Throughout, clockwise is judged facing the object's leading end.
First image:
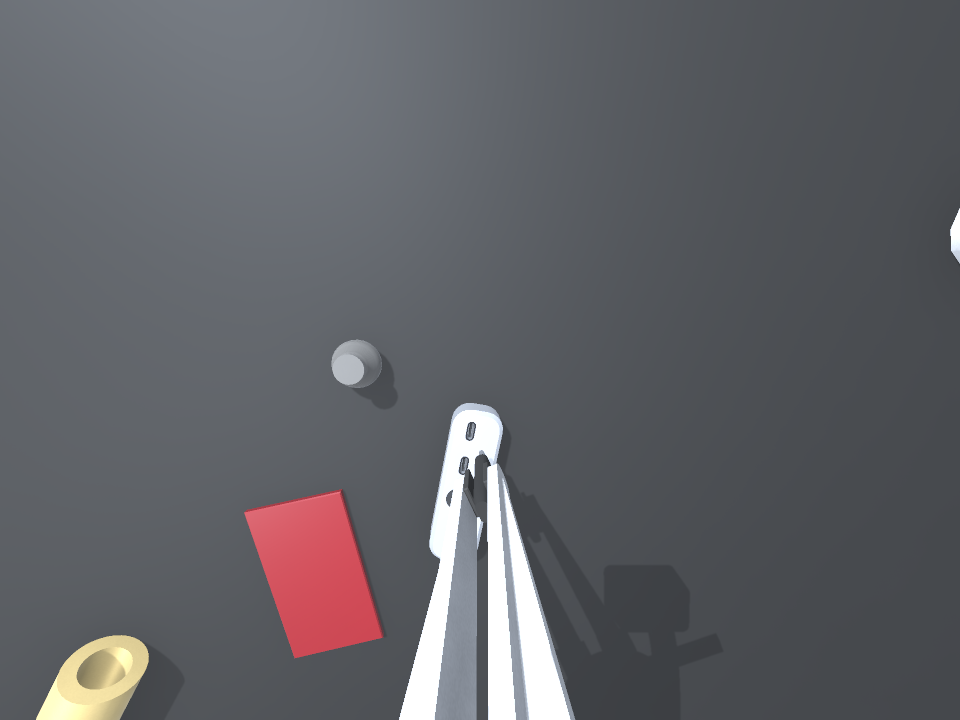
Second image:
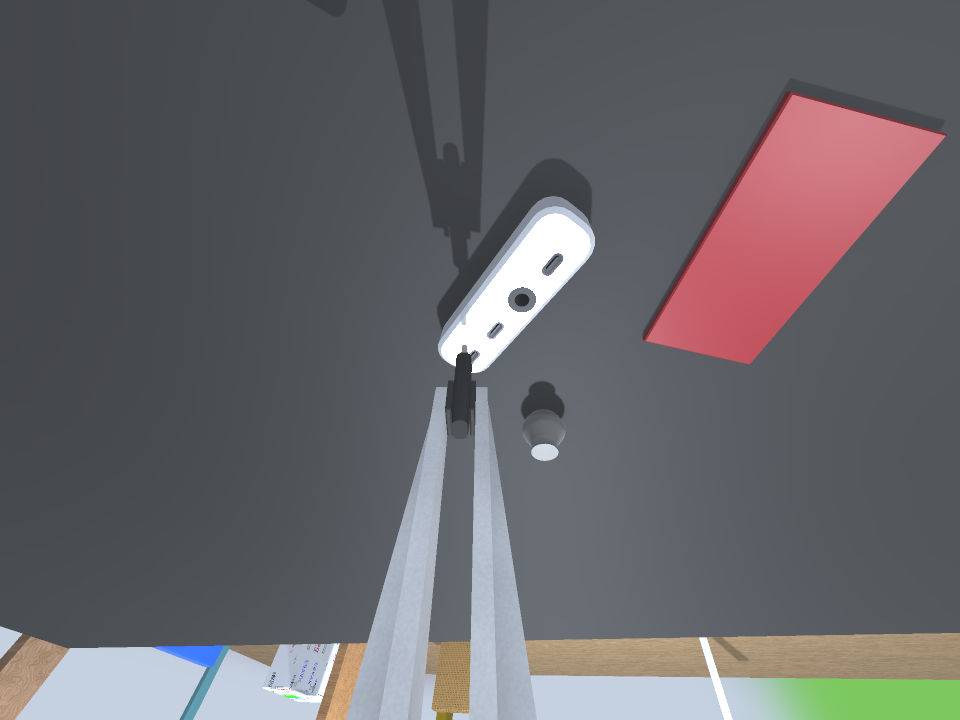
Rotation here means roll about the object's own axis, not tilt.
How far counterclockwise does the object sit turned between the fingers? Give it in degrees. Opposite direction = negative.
0
